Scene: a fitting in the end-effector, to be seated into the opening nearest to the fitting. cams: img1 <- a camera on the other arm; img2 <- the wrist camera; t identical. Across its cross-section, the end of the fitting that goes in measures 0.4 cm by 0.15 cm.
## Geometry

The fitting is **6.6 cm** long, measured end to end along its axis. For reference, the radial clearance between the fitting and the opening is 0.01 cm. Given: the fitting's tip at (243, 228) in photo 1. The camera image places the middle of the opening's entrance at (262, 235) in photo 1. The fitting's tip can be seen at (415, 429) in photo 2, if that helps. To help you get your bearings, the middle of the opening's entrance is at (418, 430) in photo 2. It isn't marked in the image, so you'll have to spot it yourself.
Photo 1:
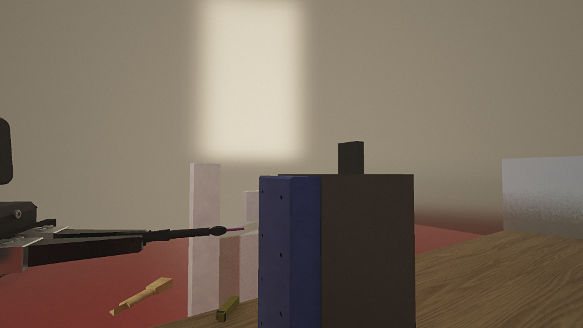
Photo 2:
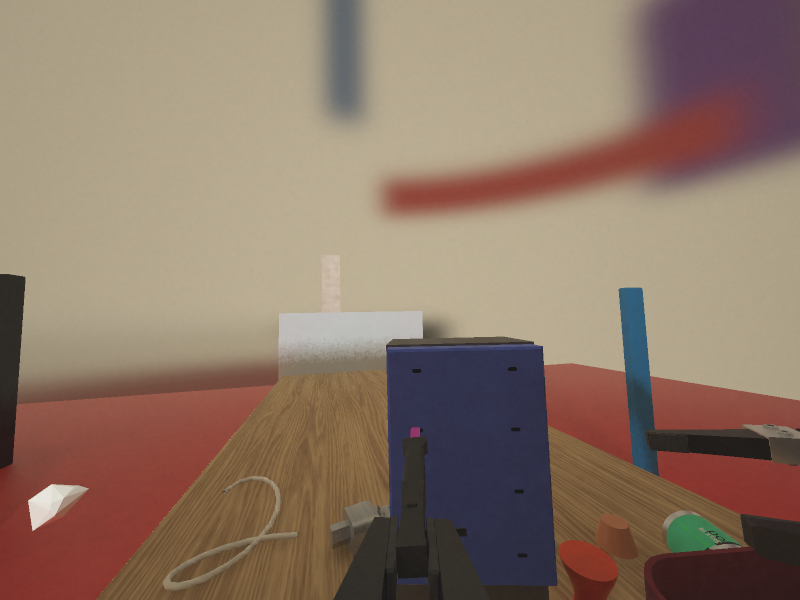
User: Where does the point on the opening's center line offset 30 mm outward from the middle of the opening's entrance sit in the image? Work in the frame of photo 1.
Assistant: (212, 238)

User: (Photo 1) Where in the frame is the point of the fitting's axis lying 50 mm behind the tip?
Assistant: (155, 235)

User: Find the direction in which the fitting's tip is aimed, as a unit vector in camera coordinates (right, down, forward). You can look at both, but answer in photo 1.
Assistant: [0.96, -0.02, 0.28]

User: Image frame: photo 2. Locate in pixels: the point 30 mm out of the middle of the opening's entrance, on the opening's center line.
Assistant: (420, 461)

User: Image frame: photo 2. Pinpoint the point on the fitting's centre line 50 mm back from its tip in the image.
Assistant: (413, 509)

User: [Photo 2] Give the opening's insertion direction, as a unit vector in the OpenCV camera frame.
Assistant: [0.04, 0.07, 1.00]

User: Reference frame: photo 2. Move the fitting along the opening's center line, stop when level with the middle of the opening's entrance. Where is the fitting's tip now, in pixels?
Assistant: (415, 420)

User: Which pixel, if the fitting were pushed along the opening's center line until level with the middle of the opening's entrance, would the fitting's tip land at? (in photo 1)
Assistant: (262, 227)

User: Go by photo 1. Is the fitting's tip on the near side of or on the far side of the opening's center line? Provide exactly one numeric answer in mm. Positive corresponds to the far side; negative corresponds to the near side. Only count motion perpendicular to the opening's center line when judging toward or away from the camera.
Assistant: 0

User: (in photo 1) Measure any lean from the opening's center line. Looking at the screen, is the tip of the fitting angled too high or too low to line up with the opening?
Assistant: Too high

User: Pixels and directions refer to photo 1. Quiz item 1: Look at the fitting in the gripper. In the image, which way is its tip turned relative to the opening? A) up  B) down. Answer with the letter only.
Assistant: A

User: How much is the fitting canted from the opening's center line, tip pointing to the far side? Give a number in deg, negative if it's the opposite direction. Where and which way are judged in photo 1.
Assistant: -2
